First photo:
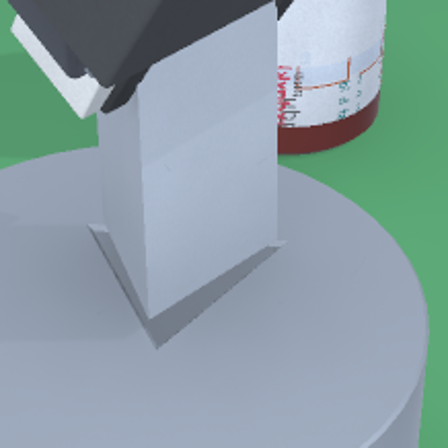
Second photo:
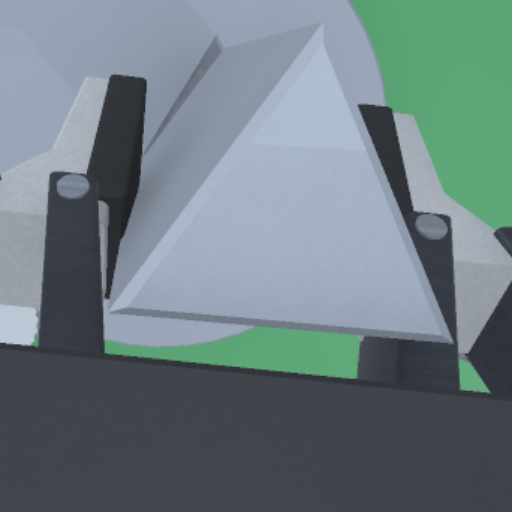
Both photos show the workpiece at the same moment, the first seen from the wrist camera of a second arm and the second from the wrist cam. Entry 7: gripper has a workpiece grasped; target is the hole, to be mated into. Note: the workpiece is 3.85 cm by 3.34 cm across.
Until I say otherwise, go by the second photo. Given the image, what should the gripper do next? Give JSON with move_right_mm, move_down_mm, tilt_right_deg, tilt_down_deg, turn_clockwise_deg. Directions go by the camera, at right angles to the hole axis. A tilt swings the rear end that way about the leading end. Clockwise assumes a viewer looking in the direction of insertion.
{"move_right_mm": 0.0, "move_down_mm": 0.0, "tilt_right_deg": -3, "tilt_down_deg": 4, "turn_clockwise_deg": -5}
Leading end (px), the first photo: [177, 262]
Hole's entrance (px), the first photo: [177, 269]
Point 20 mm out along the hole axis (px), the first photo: [176, 191]
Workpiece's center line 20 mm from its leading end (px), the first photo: [173, 180]
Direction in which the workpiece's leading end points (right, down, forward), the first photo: [0.02, 0.90, 0.44]
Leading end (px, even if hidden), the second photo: [213, 135]
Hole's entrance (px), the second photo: [213, 133]
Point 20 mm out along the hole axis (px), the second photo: [215, 147]
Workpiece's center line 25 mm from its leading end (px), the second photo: [222, 144]
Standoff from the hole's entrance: 0.0016 m
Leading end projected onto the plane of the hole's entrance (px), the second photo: [213, 134]
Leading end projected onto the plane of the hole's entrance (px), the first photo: [177, 269]

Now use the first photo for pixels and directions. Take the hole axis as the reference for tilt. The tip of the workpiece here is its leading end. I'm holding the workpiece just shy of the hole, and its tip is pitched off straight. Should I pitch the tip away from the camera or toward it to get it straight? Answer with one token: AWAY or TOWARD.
AWAY
